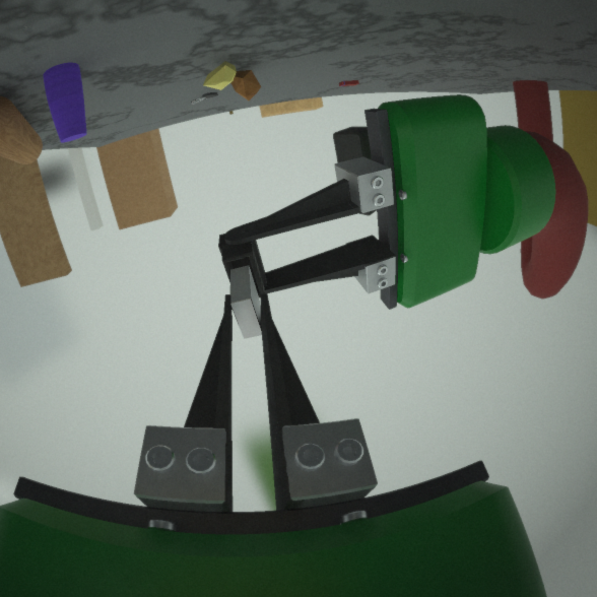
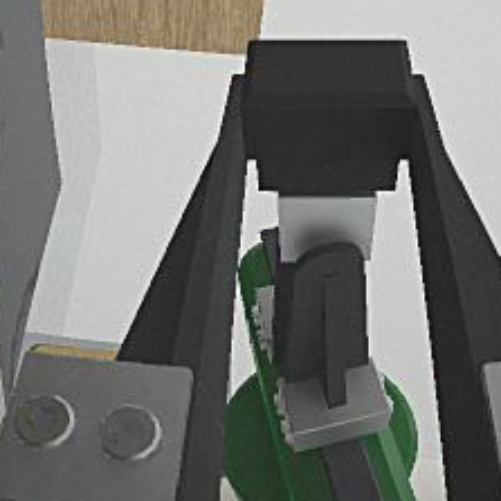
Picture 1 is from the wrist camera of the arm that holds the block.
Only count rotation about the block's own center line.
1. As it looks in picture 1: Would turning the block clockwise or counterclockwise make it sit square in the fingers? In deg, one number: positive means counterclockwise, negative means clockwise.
-15
